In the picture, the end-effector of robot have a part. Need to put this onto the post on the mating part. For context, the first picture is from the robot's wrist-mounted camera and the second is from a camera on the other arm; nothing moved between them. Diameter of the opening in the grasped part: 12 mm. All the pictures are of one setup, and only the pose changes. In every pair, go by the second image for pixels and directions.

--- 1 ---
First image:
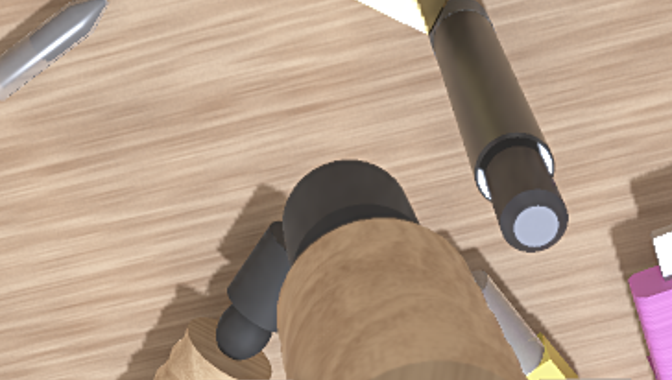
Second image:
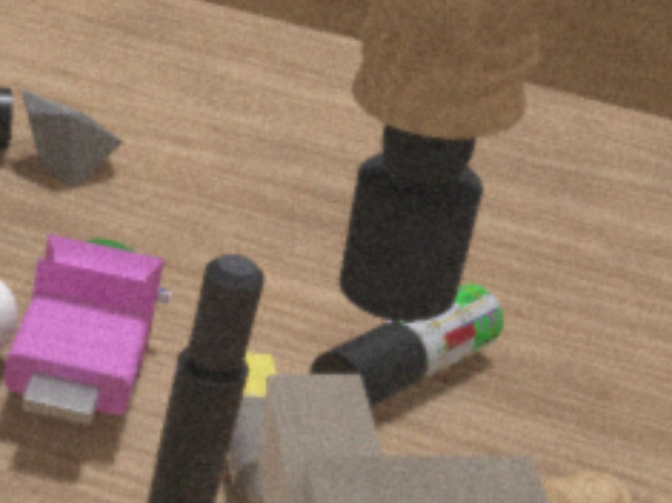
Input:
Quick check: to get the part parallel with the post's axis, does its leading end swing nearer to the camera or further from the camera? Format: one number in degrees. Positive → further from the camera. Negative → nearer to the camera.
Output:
-4
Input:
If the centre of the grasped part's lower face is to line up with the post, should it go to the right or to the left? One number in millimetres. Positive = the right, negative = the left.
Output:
-27.5
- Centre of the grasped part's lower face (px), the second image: [397, 288]
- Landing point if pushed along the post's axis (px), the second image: [376, 350]
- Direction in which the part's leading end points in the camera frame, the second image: [-0.01, 0.76, 0.65]

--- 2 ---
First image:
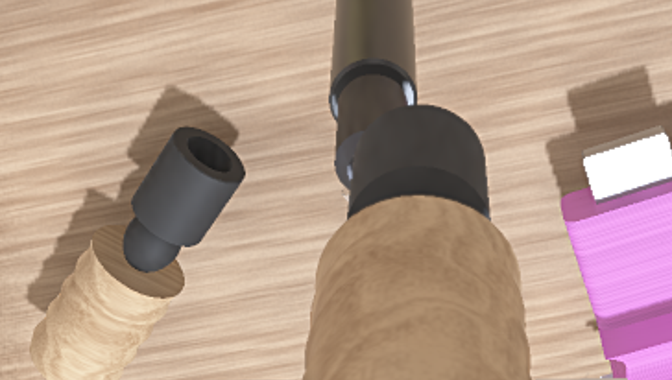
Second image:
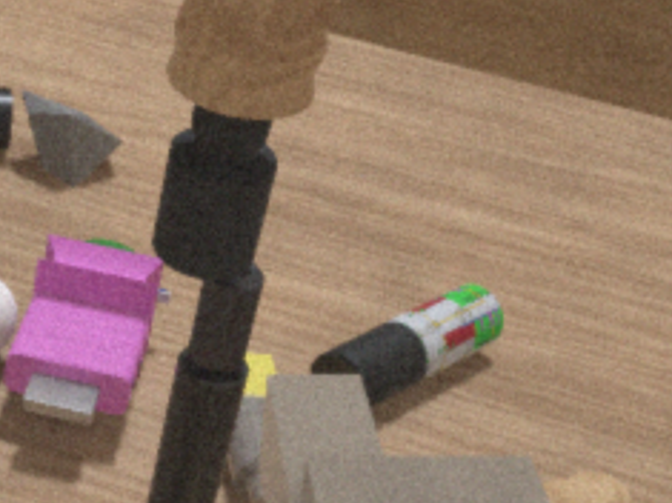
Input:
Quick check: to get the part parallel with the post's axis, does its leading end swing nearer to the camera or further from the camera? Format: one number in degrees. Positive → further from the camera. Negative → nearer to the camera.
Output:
-4
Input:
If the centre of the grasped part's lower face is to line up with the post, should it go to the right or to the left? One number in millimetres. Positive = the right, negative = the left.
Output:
6.7
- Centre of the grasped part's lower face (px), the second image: [202, 249]
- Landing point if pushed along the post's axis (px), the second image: [202, 253]
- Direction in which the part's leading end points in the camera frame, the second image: [-0.11, 0.74, 0.66]

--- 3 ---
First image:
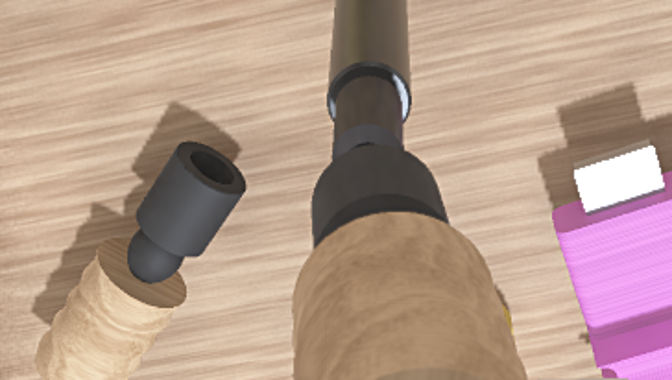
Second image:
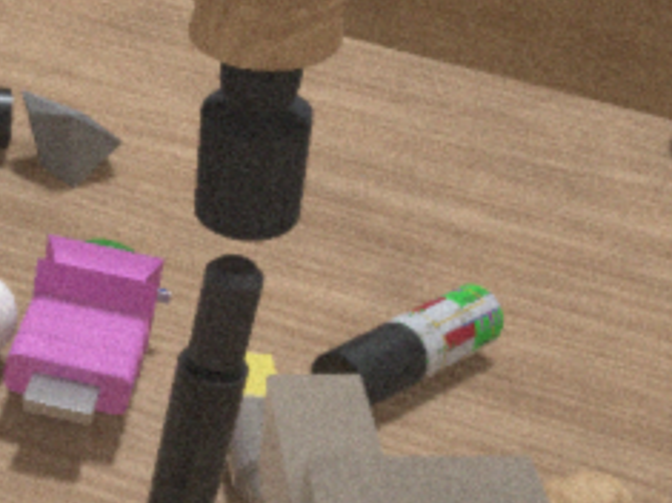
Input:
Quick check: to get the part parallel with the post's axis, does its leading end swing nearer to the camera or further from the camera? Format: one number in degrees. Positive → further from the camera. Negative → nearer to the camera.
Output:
-6
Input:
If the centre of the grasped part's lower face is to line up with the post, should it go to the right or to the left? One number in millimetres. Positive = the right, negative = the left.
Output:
0.5
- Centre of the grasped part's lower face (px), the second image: [246, 211]
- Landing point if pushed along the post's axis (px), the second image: [235, 257]
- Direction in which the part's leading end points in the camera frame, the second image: [0.00, 0.74, 0.67]

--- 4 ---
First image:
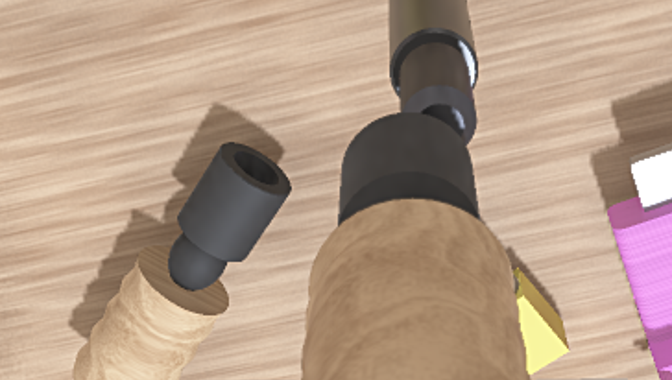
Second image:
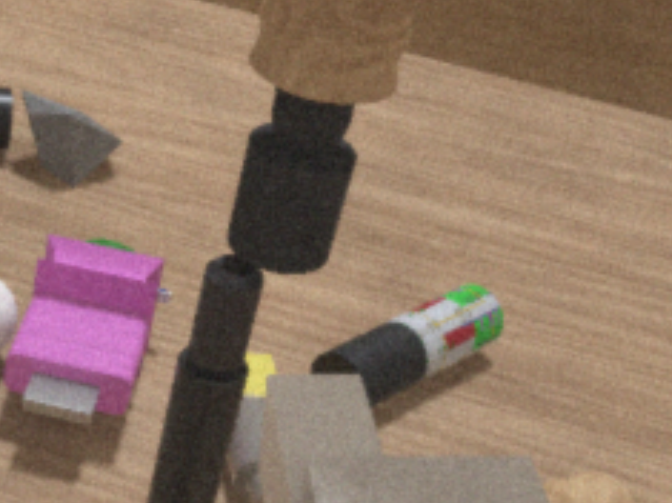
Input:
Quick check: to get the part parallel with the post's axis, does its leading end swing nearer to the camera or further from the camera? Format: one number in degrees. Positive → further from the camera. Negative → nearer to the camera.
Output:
0
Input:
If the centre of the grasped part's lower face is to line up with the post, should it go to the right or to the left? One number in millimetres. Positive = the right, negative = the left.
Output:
-6.3
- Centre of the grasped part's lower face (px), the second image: [277, 246]
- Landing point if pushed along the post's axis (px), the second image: [273, 261]
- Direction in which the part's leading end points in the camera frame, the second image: [-0.12, 0.78, 0.61]

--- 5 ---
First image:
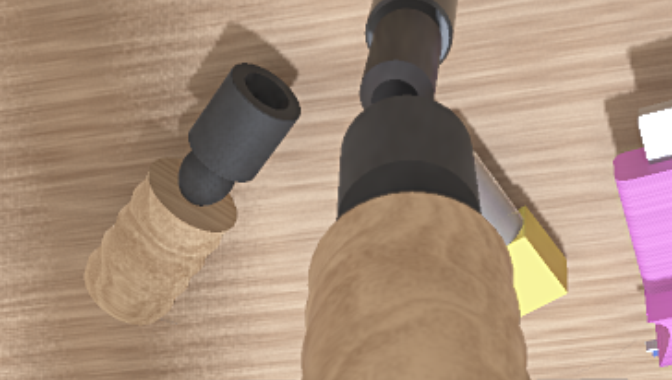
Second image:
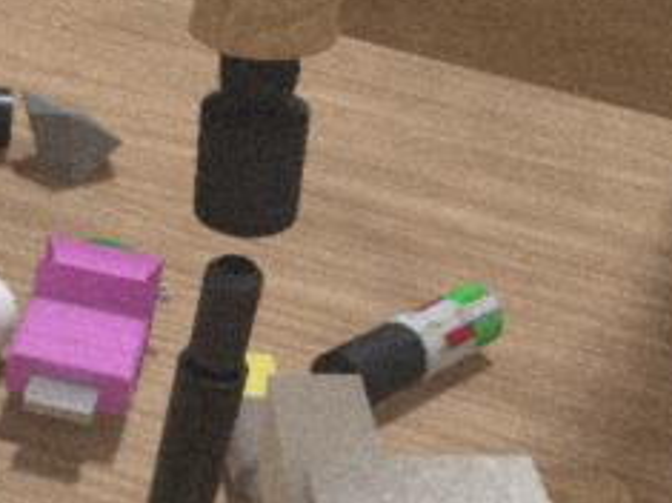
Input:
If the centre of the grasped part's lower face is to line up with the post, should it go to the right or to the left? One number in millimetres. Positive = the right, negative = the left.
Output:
0.8
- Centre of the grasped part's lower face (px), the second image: [244, 211]
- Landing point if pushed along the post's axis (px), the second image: [235, 249]
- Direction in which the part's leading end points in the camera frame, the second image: [-0.01, 0.79, 0.61]

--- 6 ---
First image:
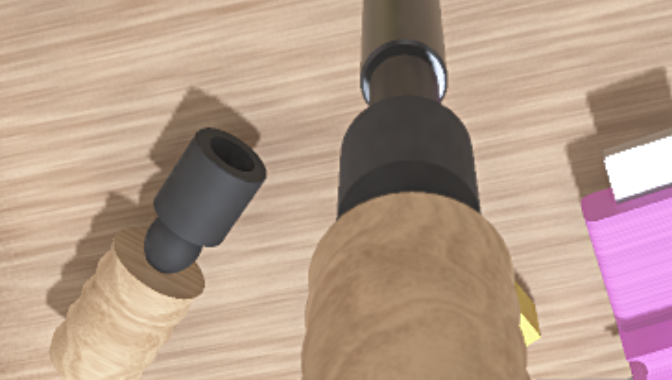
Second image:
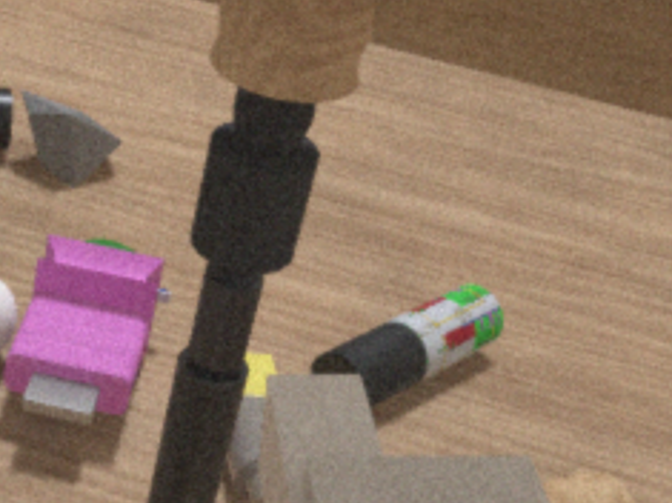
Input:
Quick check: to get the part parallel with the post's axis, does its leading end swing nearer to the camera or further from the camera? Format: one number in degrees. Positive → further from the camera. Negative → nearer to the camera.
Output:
0
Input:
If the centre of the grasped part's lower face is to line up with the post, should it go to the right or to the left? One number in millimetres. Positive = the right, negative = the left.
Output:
0.0
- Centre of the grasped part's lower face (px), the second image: [241, 246]
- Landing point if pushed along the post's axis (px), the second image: [237, 264]
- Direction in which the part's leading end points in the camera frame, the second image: [-0.12, 0.78, 0.61]
